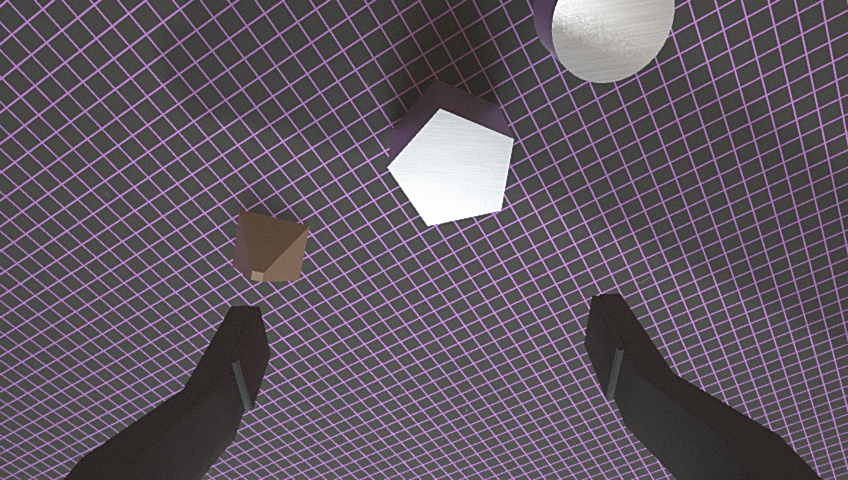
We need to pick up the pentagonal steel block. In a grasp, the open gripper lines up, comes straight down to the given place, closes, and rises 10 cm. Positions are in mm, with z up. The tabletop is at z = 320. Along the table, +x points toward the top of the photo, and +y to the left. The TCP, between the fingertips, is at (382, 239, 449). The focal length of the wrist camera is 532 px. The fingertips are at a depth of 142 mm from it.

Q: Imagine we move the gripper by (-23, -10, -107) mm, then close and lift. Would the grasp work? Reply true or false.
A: false

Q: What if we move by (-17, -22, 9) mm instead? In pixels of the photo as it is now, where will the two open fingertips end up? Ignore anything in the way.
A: (349, 401) and (667, 390)

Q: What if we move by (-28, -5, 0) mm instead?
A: (298, 402) and (590, 392)
